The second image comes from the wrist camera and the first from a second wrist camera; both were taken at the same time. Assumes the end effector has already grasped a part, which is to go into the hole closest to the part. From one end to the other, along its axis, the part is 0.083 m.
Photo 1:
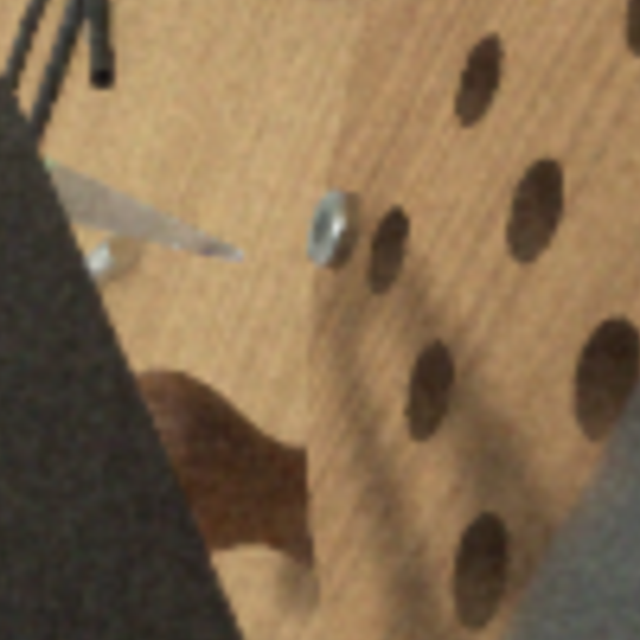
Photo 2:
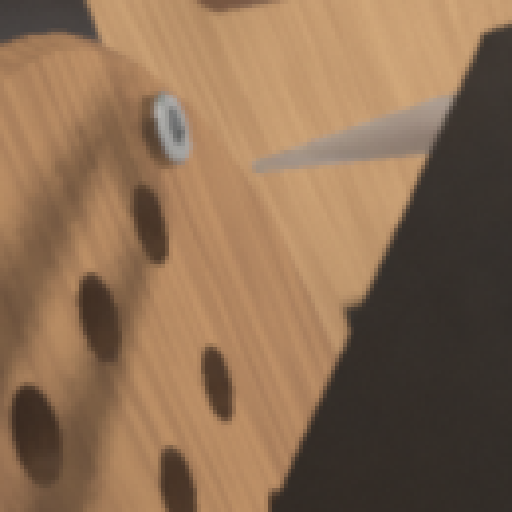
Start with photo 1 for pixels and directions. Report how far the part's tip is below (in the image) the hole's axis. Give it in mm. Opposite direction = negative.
3.4
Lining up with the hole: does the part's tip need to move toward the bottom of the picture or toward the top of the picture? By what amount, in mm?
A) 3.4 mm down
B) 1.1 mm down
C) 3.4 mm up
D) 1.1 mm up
C
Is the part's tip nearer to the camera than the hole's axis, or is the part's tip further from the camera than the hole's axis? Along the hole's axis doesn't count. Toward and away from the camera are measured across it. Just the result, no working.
Further
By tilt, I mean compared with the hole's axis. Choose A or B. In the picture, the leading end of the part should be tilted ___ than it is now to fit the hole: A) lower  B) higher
B
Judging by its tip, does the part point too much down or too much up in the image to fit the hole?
down
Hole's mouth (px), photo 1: [387, 250]
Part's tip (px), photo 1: [241, 257]
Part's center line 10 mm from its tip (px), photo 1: [121, 214]
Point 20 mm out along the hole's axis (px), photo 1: [145, 185]
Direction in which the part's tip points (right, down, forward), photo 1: [0.94, 0.34, 0.08]
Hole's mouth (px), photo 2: [150, 224]
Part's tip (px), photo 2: [253, 167]
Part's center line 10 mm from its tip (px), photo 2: [371, 140]
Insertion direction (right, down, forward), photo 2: [-0.96, 0.25, 0.10]
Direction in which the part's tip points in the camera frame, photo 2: [-0.97, 0.22, 0.02]
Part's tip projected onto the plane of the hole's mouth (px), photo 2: [133, 198]
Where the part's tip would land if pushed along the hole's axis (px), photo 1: [373, 292]
